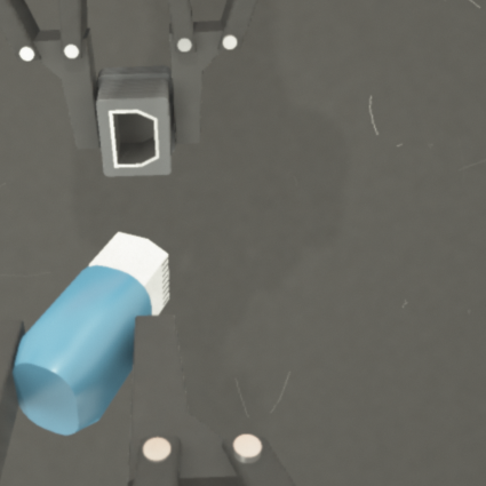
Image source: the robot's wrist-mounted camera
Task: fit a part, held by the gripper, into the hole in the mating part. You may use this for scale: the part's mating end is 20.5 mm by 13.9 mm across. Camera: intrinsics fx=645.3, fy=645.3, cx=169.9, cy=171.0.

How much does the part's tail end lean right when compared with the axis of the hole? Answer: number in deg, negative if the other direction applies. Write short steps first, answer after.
Tip at x=144, y=270
30 mm back along its center line: x=86, y=346
If it were straight, that would be at x=139, y=360
The difference has a component of 54.7 px left
At about 4.51 px/mm, that's 54.7 / 4.51 = 12.1 mm
Its tail end leans asin(12.1 / 30) = 24° that way, so its tip points right
Answer: -24

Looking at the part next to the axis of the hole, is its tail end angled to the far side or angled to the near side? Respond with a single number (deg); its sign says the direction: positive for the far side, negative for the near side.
-1
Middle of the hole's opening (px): x=134, y=139
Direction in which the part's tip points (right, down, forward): [0.40, -0.45, 0.80]
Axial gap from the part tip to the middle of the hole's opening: 68.1 mm
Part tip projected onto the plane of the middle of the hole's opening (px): x=151, y=139
